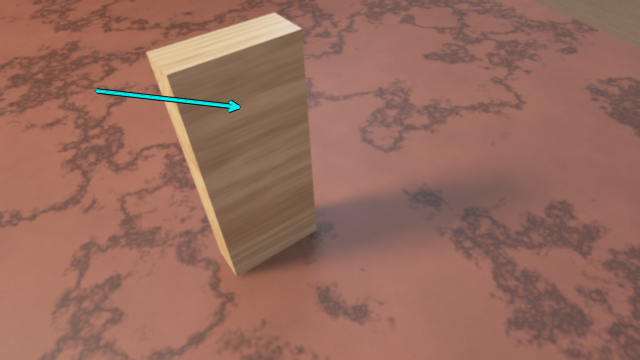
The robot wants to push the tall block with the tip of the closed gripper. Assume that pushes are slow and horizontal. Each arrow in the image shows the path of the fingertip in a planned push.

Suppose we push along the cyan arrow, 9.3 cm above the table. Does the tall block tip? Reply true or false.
true
